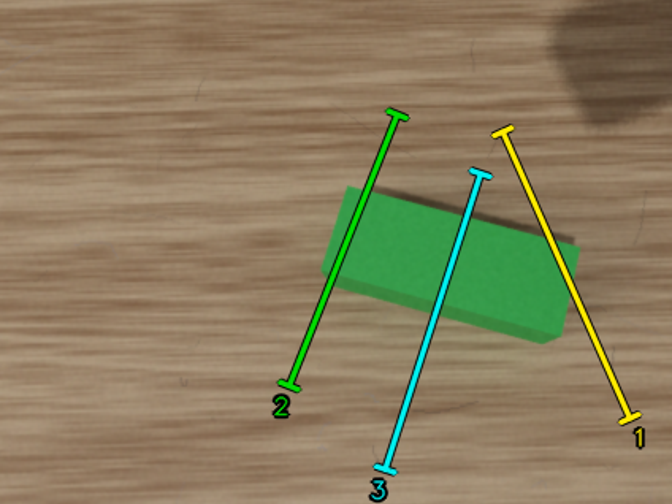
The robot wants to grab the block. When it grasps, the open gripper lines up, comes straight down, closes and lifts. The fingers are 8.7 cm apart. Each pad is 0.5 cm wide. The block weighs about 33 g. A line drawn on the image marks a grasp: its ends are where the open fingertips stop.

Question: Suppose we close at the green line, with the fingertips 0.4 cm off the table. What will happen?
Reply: It's held firmly, and lifts cleanly.
